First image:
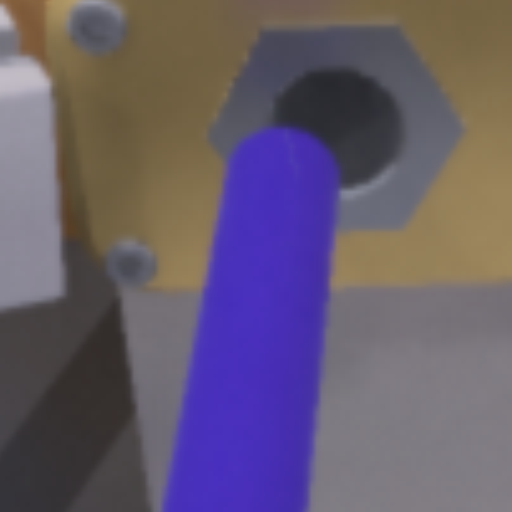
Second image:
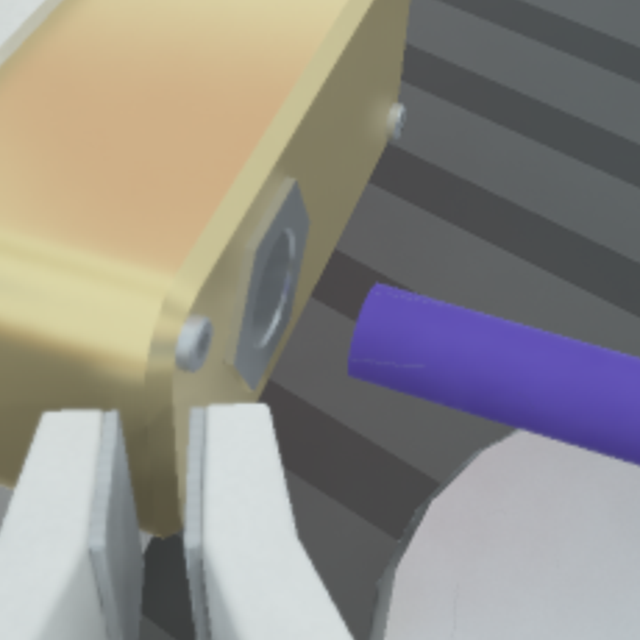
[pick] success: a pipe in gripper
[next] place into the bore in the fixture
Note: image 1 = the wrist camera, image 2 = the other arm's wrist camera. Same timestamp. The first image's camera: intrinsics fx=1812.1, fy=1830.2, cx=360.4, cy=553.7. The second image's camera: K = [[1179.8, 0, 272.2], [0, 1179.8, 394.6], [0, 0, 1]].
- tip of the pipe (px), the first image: (282, 179)
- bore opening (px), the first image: (335, 133)
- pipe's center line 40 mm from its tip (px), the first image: (241, 468)
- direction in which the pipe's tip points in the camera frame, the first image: [0.04, -0.66, 0.75]
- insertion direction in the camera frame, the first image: [0.00, -0.67, 0.74]
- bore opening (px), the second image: (274, 289)
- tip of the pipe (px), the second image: (364, 330)
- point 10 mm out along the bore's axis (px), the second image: (361, 312)
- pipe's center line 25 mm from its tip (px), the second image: (604, 401)
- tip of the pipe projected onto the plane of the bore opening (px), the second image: (260, 301)
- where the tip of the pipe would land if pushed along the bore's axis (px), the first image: (286, 115)
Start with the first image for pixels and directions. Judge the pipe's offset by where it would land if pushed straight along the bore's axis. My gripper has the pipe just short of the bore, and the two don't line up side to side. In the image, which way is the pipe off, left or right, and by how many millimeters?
Left, 4.6 mm
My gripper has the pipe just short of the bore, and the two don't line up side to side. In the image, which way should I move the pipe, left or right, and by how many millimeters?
Right, 4.6 mm
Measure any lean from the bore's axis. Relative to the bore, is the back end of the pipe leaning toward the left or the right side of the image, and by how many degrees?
Toward the left side, 2 degrees
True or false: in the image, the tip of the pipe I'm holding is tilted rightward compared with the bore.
True
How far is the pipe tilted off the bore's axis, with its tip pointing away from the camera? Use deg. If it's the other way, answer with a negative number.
0
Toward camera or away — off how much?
1.6 mm toward the camera.
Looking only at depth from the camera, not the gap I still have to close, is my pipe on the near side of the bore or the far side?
It's on the near side.
